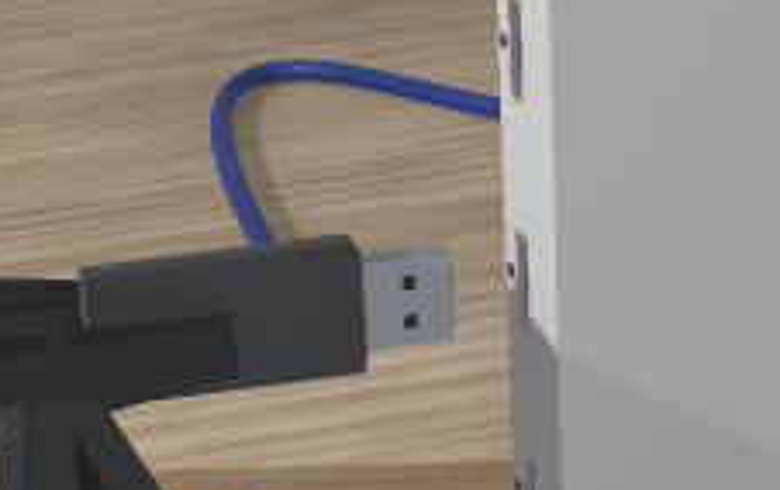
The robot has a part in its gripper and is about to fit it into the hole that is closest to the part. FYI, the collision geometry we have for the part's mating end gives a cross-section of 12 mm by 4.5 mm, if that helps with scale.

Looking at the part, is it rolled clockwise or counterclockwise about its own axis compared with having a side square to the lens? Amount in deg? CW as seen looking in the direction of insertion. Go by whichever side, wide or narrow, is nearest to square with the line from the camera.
20° clockwise

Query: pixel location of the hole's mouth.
(522, 282)

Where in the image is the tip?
(448, 291)

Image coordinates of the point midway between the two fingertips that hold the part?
(224, 327)

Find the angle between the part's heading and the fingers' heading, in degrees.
0

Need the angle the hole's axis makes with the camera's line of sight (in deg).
76

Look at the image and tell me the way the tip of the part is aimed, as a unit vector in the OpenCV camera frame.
[0.98, -0.13, 0.12]

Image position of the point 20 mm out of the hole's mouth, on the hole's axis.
(372, 301)

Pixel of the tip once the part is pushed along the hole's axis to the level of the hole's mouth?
(522, 282)
